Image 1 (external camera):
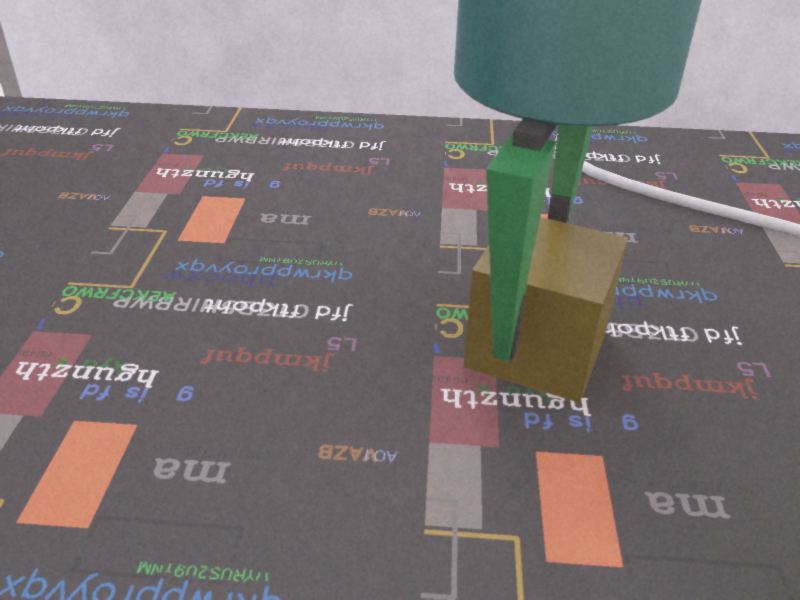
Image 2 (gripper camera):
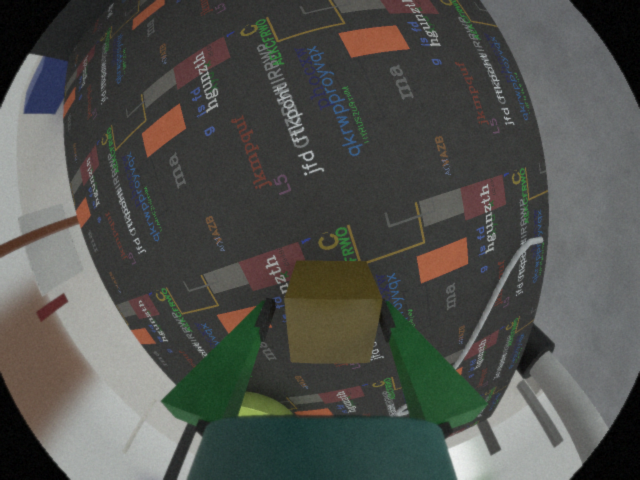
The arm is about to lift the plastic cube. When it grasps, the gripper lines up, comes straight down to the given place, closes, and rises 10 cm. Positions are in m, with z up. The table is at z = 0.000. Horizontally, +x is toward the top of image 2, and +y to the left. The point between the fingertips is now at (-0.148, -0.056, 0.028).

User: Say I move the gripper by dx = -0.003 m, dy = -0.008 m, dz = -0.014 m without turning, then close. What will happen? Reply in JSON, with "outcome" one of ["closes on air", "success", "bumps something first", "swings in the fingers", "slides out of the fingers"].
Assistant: {"outcome": "success"}
